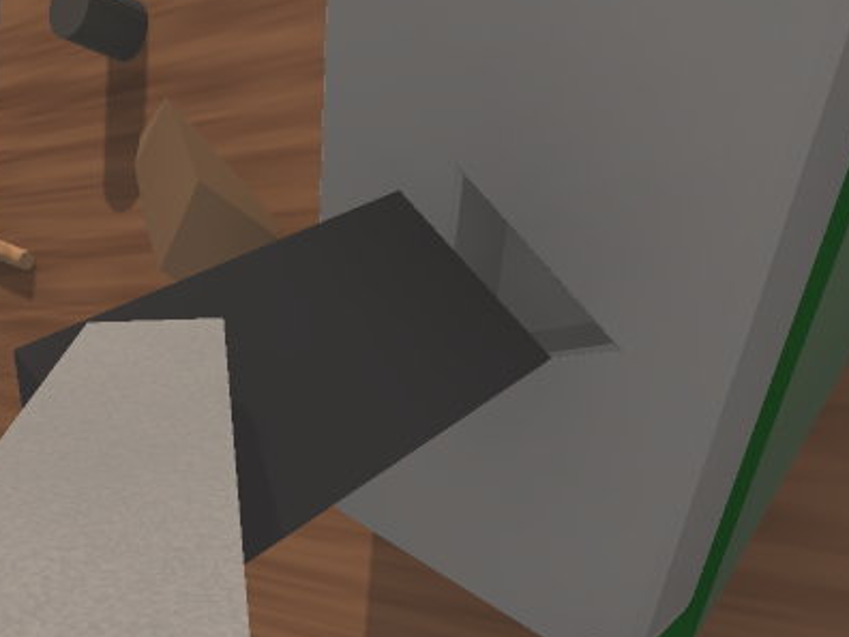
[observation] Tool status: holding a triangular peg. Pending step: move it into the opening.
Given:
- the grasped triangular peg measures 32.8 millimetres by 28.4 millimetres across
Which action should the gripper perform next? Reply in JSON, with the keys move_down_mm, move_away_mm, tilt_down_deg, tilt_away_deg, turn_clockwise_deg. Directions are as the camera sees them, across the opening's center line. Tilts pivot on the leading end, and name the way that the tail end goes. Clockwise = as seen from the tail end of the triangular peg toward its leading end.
{"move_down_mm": 2.3, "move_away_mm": -2.4, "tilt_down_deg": -1, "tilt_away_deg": 4, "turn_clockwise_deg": 0}
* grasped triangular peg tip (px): [439, 314]
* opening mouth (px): [497, 300]
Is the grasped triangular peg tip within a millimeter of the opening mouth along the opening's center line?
no
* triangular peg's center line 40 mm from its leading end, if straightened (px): [241, 419]
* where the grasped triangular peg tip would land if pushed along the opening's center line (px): [479, 292]
